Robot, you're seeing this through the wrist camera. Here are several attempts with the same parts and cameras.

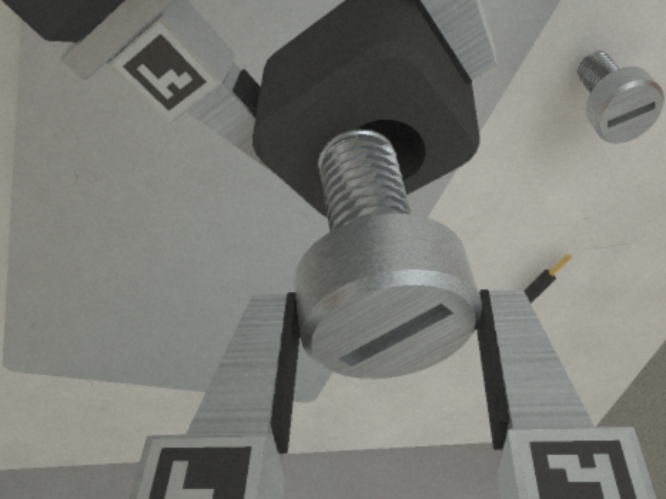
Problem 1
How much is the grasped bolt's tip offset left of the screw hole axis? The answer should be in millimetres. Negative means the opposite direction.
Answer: 5.7
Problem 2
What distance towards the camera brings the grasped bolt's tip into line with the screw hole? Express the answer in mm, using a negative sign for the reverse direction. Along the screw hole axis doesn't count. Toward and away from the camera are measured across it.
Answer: 0.2
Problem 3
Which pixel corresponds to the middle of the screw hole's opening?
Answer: x=385, y=153
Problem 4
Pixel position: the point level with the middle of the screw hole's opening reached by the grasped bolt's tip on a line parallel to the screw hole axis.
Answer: x=357, y=154
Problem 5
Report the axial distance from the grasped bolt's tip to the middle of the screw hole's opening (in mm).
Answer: 1.6 mm

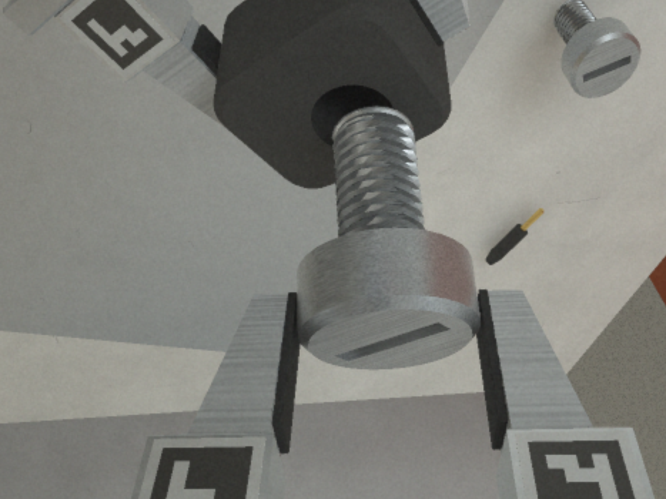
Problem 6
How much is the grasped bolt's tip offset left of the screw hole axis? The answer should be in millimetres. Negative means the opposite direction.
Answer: -3.8
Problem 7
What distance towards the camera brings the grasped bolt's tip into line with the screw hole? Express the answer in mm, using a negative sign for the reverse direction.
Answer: -0.4
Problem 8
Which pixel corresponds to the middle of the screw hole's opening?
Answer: x=353, y=119
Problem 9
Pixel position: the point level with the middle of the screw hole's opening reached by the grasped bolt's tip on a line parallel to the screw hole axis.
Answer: x=372, y=118
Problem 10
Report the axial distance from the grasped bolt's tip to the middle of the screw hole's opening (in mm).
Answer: 4.0 mm

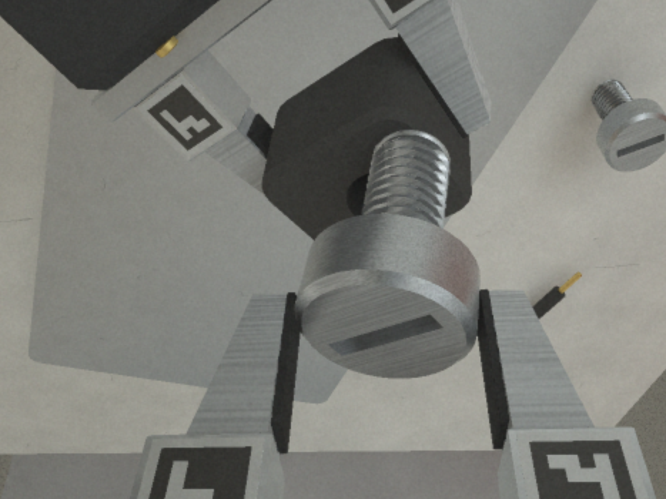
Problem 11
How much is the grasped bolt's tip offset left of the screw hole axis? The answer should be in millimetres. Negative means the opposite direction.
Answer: -5.5
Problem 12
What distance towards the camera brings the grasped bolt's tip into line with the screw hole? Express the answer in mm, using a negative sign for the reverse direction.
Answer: -12.4
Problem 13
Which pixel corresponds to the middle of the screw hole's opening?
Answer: x=383, y=200
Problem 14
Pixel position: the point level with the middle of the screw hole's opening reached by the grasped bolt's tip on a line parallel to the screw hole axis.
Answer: x=412, y=157
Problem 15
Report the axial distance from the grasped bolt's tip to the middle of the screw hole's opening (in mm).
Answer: 0.8 mm

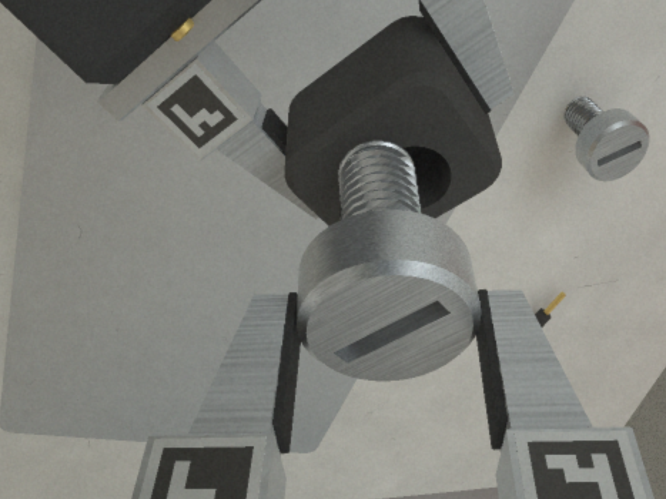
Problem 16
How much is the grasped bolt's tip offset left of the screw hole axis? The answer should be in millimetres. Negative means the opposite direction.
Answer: 7.2
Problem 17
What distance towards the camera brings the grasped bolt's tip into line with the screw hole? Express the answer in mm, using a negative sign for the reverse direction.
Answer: -3.7
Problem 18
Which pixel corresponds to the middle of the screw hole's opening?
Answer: x=412, y=179
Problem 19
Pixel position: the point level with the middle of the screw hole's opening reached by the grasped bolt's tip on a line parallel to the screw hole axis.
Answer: x=376, y=169
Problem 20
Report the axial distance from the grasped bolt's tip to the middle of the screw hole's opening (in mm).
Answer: 0.6 mm

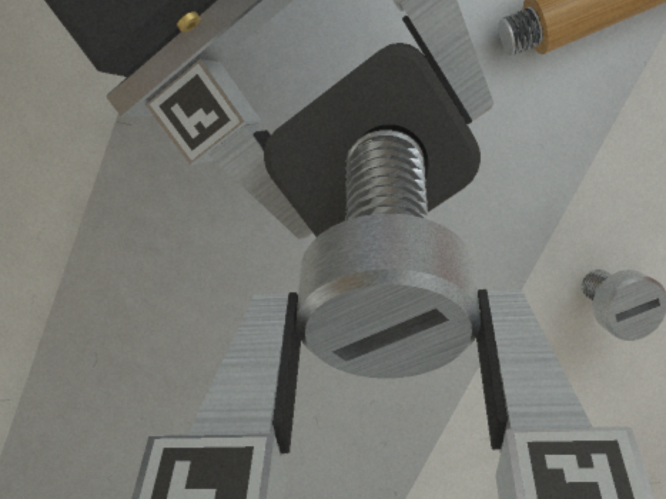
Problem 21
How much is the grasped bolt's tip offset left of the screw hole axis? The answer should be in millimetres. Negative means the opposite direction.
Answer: 0.7
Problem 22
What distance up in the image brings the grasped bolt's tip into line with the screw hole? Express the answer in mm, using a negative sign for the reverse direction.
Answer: -1.8
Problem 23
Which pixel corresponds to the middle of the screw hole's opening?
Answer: x=389, y=165
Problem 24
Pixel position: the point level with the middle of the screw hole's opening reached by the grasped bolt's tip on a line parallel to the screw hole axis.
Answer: x=386, y=156
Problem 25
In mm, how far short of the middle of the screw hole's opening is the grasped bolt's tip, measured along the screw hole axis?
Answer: Unclear when looking along the axis: roughly 0 to 14 mm. A look from the side would help.

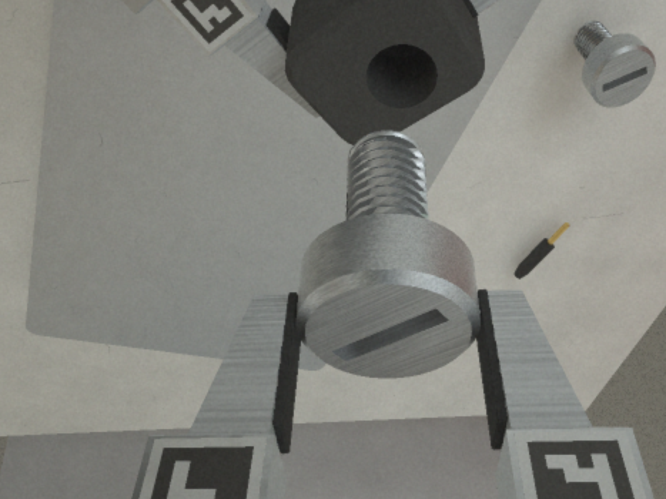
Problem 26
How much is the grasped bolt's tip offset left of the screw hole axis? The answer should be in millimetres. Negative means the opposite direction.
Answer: 3.8
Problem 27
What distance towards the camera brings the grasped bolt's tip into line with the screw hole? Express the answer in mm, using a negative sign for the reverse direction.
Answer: -1.1
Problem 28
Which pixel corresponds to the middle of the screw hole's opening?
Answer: x=401, y=77
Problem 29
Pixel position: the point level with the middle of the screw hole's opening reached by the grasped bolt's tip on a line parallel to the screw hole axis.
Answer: x=384, y=74
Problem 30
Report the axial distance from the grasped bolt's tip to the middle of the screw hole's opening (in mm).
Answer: 29.4 mm

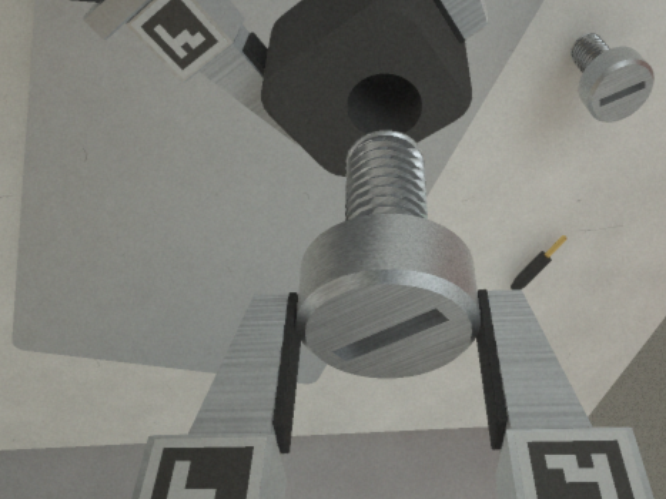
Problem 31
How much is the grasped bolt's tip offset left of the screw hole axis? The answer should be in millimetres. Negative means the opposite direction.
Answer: 0.0
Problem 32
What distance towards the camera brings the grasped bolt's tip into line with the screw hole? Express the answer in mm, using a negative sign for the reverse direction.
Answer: 0.0
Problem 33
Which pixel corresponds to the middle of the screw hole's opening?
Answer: x=384, y=107
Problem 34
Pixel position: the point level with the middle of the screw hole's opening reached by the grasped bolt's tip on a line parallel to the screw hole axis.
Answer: x=384, y=107
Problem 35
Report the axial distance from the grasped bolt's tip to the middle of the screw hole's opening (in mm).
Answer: 17.2 mm

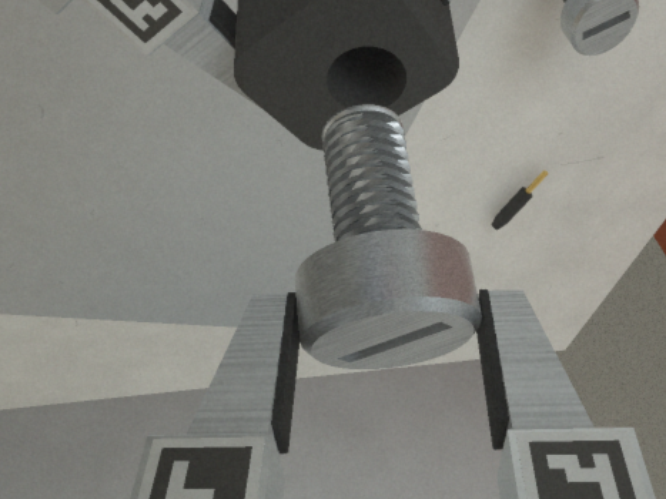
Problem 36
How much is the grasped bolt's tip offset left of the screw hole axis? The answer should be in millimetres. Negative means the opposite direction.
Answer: 1.6
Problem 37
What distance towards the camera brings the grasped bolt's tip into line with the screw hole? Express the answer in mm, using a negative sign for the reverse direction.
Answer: -2.4
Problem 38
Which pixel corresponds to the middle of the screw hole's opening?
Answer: x=366, y=80
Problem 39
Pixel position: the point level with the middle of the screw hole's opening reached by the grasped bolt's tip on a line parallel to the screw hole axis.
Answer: x=358, y=71
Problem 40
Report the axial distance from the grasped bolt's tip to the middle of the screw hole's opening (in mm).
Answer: 16.1 mm
